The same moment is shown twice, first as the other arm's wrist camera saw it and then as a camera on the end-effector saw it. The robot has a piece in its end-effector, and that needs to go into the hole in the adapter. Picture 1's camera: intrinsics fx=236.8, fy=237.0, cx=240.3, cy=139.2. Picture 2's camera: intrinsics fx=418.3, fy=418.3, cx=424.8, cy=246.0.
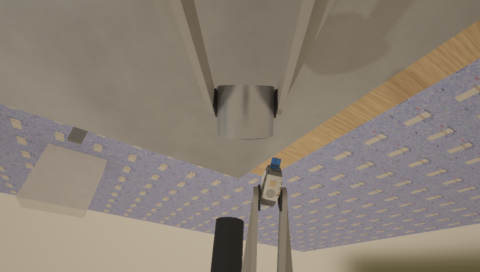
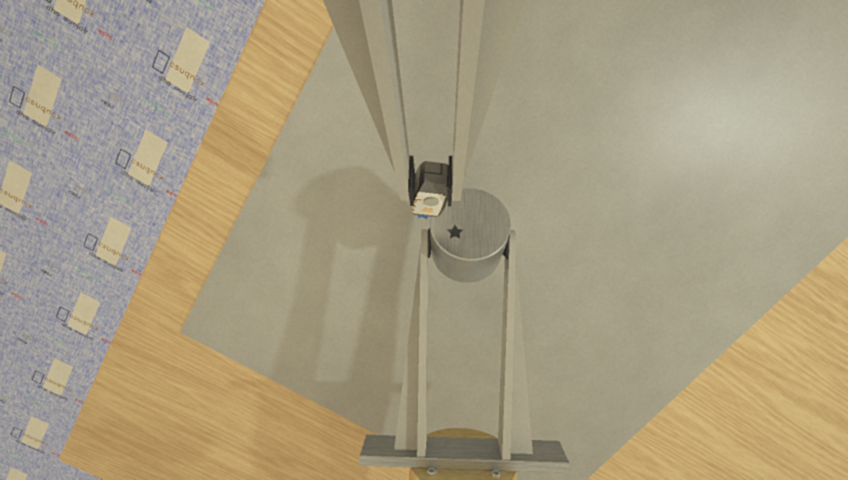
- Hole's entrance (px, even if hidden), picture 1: (255, 136)
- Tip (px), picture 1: (277, 158)
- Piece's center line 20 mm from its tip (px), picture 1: (270, 185)
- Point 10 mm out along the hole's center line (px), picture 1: (255, 151)
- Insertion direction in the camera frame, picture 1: [0.01, -0.99, -0.16]
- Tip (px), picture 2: (422, 213)
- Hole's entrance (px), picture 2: (455, 232)
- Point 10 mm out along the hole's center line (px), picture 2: (455, 222)
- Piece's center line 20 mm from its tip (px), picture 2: (430, 190)
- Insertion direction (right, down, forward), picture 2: [0.03, 0.40, 0.92]
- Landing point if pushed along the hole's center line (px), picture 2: (423, 228)
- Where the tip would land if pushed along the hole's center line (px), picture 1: (277, 136)

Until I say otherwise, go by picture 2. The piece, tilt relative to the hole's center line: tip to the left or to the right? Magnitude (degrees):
11° left

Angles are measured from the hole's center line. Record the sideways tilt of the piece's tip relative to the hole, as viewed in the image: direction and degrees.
Left, 11°

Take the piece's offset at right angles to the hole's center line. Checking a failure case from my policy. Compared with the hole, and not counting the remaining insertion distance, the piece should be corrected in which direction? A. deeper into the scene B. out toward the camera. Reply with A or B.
B

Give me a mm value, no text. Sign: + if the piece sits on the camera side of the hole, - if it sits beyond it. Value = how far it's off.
-2.0

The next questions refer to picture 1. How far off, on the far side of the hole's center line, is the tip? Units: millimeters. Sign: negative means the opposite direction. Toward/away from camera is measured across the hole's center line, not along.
+2.7

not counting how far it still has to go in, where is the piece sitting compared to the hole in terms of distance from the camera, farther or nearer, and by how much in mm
farther, 2.7 mm

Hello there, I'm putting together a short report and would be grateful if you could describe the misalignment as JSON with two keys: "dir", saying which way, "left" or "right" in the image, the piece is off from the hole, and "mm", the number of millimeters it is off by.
{"dir": "right", "mm": 14.7}
